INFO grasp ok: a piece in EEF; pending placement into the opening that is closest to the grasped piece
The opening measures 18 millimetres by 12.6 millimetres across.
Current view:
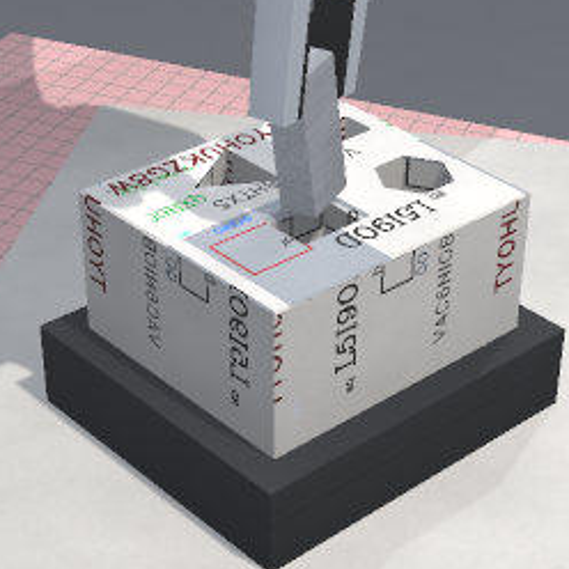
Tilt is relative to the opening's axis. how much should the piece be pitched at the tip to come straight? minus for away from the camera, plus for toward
+5.0°

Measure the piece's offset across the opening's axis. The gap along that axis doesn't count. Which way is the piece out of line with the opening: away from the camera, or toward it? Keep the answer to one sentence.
It is out of line away from the camera.

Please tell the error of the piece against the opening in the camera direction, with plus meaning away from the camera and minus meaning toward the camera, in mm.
+4 mm

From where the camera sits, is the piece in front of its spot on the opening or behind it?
behind

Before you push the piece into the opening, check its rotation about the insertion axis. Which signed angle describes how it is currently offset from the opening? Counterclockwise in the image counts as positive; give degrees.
+17.6°

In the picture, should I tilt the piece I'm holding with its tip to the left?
Yes
